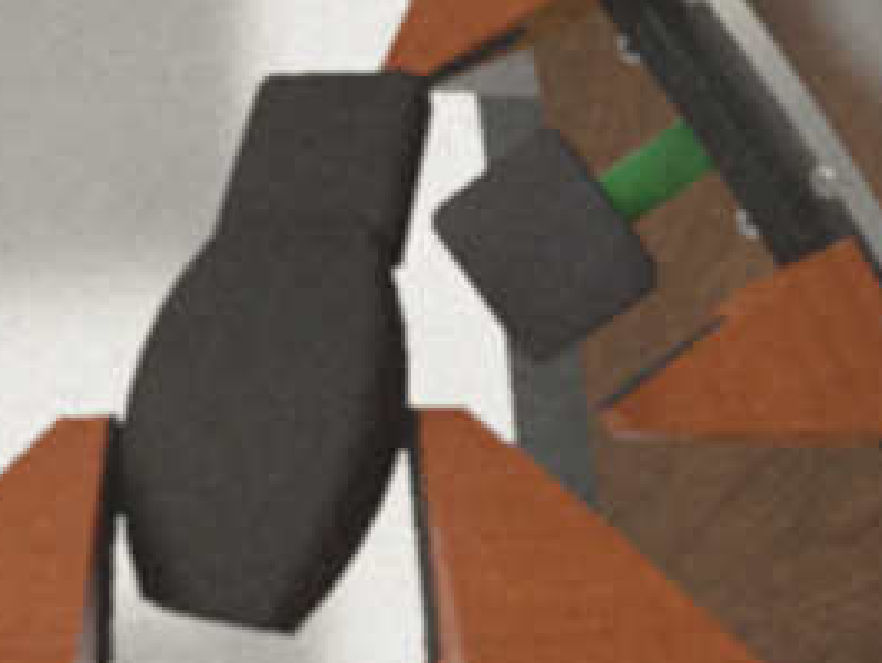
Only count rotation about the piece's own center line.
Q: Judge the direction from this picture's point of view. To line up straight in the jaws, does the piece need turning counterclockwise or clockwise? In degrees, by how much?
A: clockwise, 19°
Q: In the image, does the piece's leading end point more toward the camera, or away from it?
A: away
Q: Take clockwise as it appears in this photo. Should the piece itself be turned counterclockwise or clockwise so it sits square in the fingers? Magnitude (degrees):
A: clockwise, 19°
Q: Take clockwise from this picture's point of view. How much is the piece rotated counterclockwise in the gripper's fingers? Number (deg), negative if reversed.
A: +19
